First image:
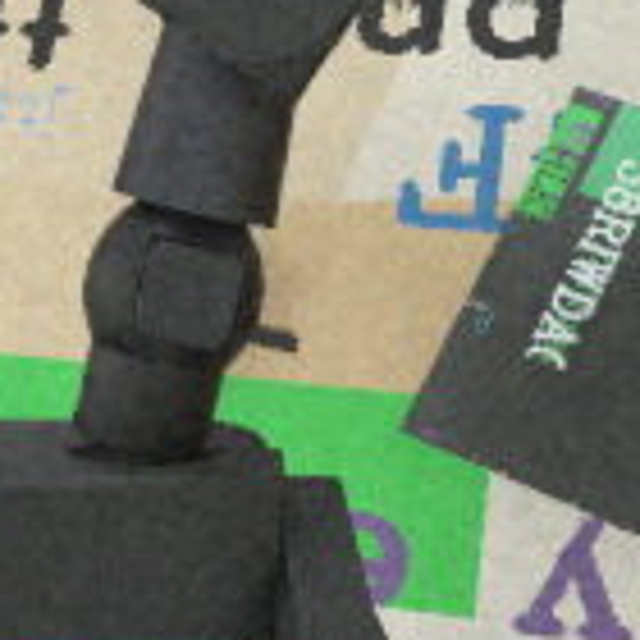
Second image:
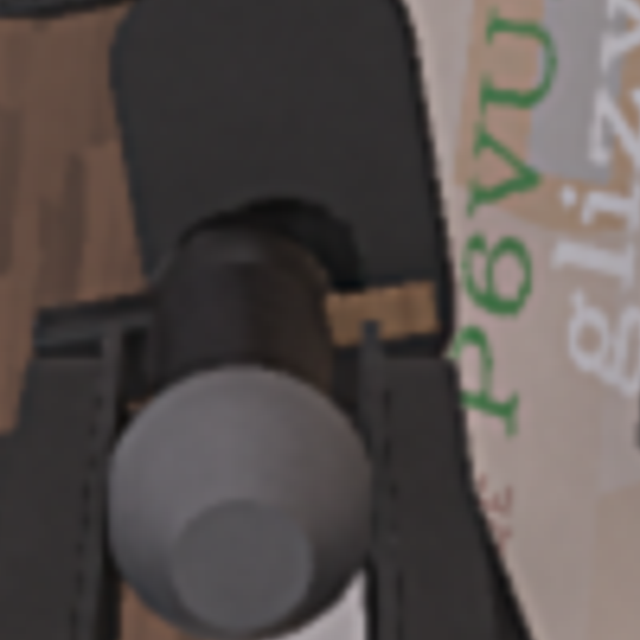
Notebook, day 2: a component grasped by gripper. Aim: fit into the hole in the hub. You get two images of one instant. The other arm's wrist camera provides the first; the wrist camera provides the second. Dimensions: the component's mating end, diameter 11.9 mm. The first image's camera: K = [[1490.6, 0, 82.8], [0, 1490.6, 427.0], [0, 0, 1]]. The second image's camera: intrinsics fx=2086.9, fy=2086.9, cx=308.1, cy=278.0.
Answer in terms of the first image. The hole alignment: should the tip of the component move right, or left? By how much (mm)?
right, 1 mm

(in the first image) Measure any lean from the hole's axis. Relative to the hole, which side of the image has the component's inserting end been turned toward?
Left

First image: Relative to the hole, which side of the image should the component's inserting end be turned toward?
Right

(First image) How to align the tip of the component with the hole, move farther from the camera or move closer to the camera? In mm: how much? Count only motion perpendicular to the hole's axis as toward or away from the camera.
farther, 4 mm

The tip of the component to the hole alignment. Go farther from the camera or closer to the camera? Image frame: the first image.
farther
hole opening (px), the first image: (144, 447)
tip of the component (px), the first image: (137, 441)
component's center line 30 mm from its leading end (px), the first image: (219, 100)
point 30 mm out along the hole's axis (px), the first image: (147, 108)
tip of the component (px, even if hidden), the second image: (239, 276)
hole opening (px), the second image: (284, 276)
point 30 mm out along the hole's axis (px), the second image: (279, 304)
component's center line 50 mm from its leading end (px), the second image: (240, 505)
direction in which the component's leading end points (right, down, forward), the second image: [-0.03, -0.28, 0.96]
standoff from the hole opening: 1 mm
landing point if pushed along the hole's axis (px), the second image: (239, 275)
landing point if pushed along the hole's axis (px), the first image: (137, 456)

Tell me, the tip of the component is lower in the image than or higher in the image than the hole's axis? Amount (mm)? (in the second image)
0 mm

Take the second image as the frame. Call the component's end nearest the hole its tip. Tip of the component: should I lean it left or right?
Right.

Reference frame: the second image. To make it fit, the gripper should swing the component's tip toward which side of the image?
Right
